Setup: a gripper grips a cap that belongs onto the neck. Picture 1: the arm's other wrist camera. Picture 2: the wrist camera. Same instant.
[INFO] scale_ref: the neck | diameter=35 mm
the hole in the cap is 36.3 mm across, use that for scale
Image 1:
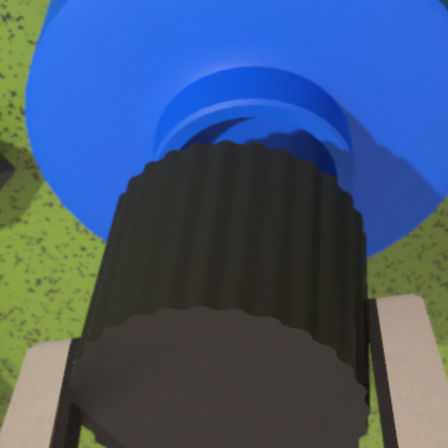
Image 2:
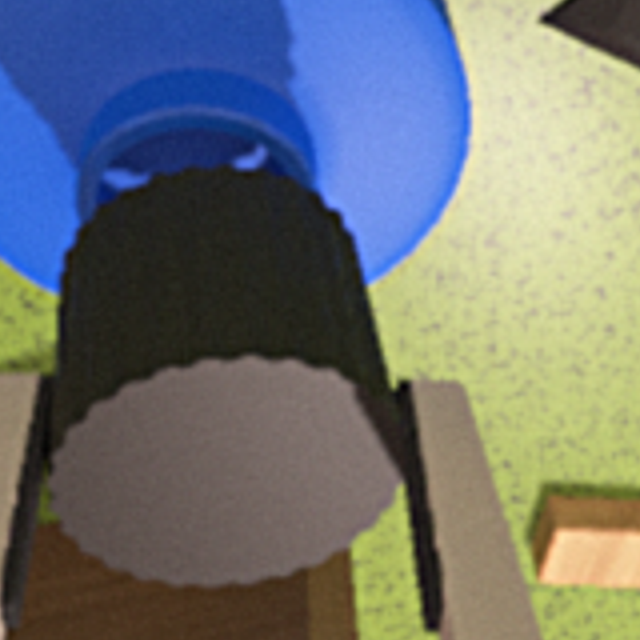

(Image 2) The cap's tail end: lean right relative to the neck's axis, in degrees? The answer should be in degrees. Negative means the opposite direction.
5
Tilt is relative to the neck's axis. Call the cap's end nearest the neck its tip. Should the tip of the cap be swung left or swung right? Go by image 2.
It should be swung right.
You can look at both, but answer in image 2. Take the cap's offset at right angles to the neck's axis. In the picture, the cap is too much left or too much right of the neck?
Too much right
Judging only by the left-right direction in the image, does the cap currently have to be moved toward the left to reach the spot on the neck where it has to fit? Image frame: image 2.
Yes
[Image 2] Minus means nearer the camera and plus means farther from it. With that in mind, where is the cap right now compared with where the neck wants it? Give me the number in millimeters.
+1 mm
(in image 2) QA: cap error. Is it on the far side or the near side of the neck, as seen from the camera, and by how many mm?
Far side, 1 mm
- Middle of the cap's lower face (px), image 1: (238, 236)
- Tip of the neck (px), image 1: (253, 183)
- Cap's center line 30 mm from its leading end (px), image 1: (218, 405)
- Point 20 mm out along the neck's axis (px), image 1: (254, 273)
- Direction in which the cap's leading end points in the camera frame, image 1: [0.09, -0.54, 0.83]
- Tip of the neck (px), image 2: (196, 208)
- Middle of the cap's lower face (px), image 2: (210, 280)
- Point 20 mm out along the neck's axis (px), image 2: (191, 315)
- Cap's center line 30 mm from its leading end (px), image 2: (229, 478)
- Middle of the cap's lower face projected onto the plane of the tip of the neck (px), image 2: (212, 213)
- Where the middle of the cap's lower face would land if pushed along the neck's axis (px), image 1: (238, 180)
